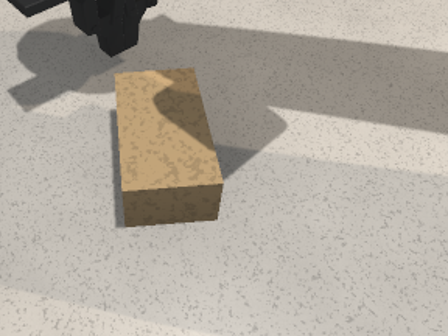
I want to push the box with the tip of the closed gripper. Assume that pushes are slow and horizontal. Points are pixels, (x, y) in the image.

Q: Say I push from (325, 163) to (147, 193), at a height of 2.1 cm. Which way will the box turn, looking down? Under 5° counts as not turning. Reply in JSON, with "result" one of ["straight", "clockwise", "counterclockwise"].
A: {"result": "clockwise"}
